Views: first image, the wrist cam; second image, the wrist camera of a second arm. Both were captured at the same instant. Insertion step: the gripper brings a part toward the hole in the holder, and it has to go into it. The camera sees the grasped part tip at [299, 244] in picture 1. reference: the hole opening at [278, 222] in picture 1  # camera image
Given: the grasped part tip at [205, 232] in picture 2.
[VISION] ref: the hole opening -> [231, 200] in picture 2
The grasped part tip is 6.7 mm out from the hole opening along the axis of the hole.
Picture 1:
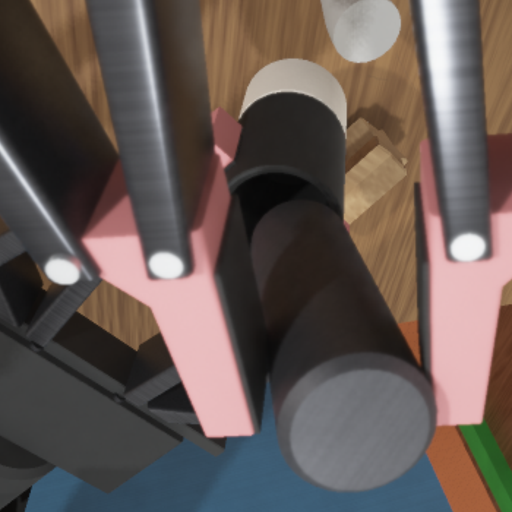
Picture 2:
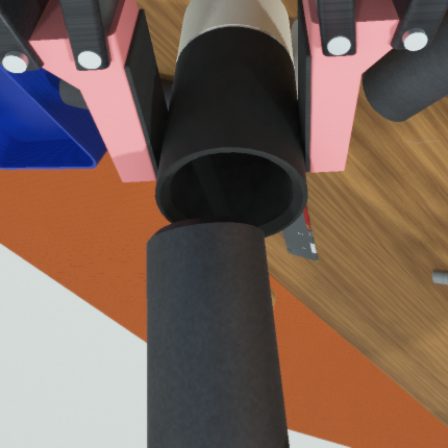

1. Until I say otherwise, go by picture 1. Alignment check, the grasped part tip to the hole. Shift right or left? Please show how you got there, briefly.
Tip at [299, 244], hole at [278, 222]
Gap along the axis ≈ 6.7 mm
Pushed straight in, it lands at [301, 231]
Its miss has a component of 23.3 px right
Scale that way ≈ 3.51 px/mm
Offset = 23.3 / 3.51 = 6.6 mm
So: Left

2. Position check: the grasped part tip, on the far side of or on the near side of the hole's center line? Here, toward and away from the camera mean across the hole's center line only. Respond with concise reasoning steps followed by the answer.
Picture 1: tip at [299, 244], hole at [278, 222]
Picture 2: tip at [205, 232], hole at [231, 200]
Let g be the gap along the axis, d the offset away from picture 1's camera, and s the offset to the right in picture 1
s ≈ 6.6 mm
In picture 1 it looks 5.2 mm out along the axis: 0.57 g + 0.82 d - 0.02 s = 5.2
In picture 2 it looks 7.4 mm out along the axis: 0.8 g - 0.43 d + 0.42 s = 7.4
Solving: g = 6.8 mm, d = 1.8 mm
So: Far side

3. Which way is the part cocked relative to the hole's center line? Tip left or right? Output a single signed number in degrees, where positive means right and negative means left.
-8

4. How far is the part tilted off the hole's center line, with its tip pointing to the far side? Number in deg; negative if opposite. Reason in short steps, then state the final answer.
Tip at [299, 244]
50 mm back along its center line: [324, 320]
If it were straight, that would be at [286, 373]
The difference has a component of 48.6 px to the near side
At about 3.25 px/mm, that's 48.6 / 3.25 = 15.0 mm
Its rear end leans asin(15.0 / 50) = 17° that way, so its tip points to the far side
So: +17
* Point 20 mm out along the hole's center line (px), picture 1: [272, 265]
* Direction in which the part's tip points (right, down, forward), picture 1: [-0.19, -0.37, 0.91]
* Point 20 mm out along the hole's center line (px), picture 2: [229, 277]
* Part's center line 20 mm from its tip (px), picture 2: [211, 324]
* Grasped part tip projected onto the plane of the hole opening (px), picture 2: [207, 208]
